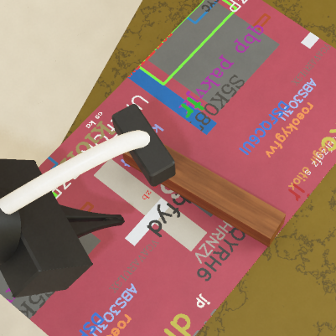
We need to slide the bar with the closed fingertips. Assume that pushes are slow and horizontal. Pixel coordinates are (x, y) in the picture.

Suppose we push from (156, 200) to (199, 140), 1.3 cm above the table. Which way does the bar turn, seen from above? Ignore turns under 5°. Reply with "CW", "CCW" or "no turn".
CW
